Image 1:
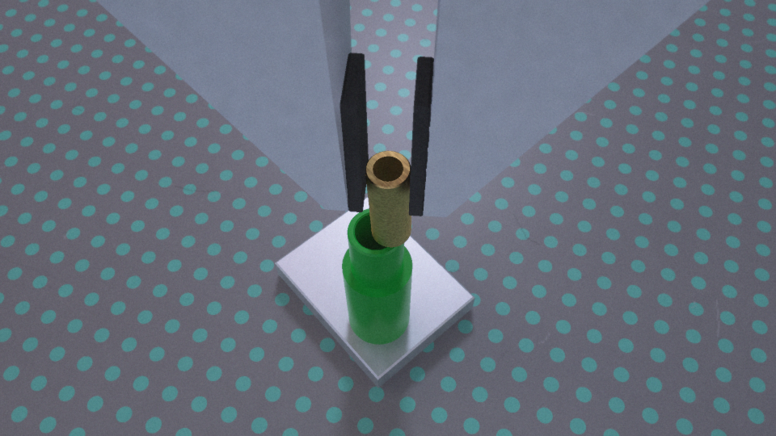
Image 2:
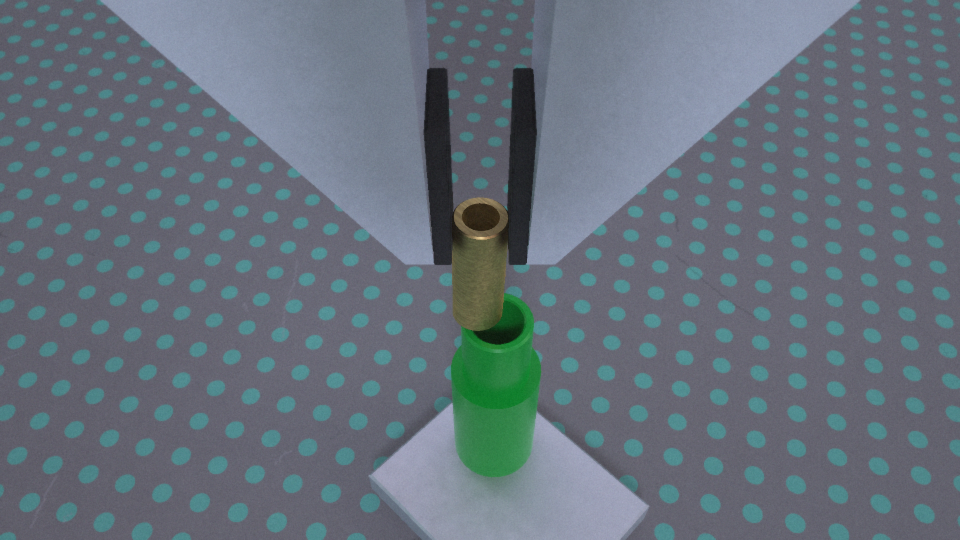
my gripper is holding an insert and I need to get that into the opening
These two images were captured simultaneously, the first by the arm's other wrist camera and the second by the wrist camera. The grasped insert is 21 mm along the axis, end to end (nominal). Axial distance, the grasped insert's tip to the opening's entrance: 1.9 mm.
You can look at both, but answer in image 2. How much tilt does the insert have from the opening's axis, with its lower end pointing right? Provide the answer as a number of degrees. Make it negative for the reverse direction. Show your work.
Lower end at [477, 310]
20 mm back along its center line: [480, 223]
If it were straight, that would be at [477, 227]
The difference has a component of 3.5 px right
At about 7.25 px/mm, that's 3.5 / 7.25 = 0.5 mm
Its tail end leans asin(0.5 / 20) = 1° that way, so its lower end points left
So: -1

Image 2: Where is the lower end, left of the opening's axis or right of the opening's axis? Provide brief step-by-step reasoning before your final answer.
Lower end at [477, 310], opening at [497, 320]
Gap along the axis ≈ 1.9 mm
Pushed straight in, it lands at [477, 316]
Its miss has a component of 20.1 px left
Scale that way ≈ 6.29 px/mm
Offset = 20.1 / 6.29 = 3.2 mm
So: Left

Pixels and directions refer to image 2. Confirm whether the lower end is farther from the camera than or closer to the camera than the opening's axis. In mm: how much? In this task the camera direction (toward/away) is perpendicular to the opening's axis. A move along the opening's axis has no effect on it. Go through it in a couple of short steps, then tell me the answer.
Image 2: lower end at [477, 310], opening at [497, 320]
Image 1: lower end at [391, 229], opening at [375, 230]
Let g be the gap along the axis, d the offset away from image 2's camera, and s the offset to the right in image 2
s ≈ -3.2 mm
In image 2 it looks 1.5 mm out along the axis: 0.56 g + 0.83 d + 0.02 s = 1.5
In image 1 it looks 0.1 mm out along the axis: 0.51 g - 0.85 d + 0.12 s = 0.1
Solving: g = 1.9 mm, d = 0.6 mm
So: Farther, 0.6 mm

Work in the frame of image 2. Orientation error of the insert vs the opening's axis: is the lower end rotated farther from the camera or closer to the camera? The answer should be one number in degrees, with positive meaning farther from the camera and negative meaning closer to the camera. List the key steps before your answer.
Lower end at [477, 310]
20 mm back along its center line: [480, 223]
If it were straight, that would be at [477, 227]
The difference has a component of 3.5 px farther from the camera
At about 5.49 px/mm, that's 3.5 / 5.49 = 0.6 mm
Its tail end leans asin(0.6 / 20) = 2° that way, so its lower end points closer to the camera
So: -2
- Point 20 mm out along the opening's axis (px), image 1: [373, 172]
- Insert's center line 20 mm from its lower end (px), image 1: [388, 173]
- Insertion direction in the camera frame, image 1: [0.00, 0.52, 0.85]
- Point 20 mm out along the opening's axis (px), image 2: [499, 239]
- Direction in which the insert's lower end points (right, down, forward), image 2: [-0.02, 0.63, 0.78]
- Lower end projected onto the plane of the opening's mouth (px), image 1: [391, 234]
